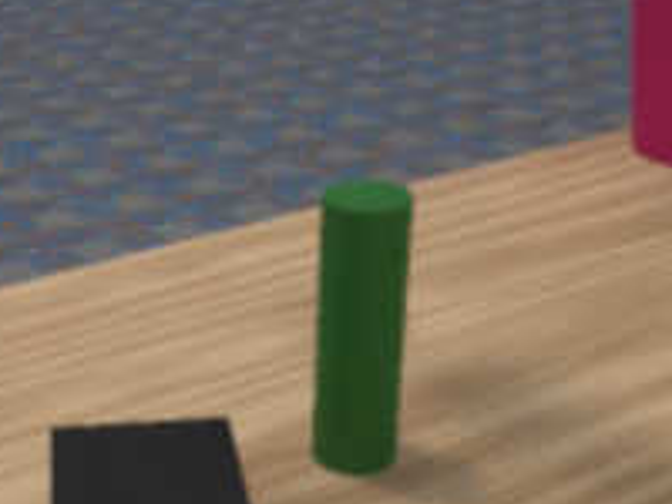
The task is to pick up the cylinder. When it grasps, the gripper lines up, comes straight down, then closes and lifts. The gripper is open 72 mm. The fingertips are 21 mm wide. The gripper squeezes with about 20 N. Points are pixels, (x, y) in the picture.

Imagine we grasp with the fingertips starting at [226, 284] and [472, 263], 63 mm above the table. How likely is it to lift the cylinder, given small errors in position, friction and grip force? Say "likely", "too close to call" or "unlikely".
likely
